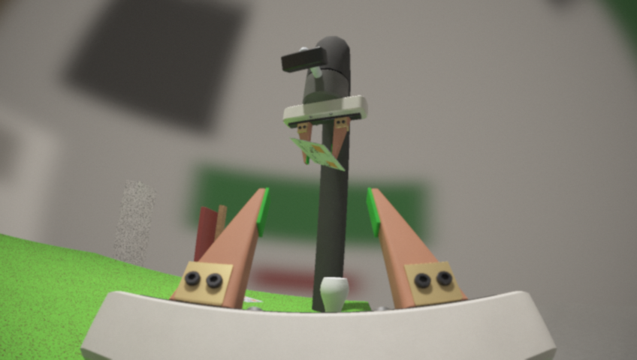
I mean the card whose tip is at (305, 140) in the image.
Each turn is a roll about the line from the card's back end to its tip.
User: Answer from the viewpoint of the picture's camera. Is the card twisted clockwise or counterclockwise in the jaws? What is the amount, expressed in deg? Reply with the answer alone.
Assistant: 19° clockwise
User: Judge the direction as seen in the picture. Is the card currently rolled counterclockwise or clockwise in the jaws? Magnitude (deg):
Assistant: 19° clockwise
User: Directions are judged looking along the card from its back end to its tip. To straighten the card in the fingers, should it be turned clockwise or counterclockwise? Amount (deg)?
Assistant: 19° clockwise
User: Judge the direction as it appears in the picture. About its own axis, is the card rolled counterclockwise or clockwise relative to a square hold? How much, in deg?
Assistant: 19° clockwise
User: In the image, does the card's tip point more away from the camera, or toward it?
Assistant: toward
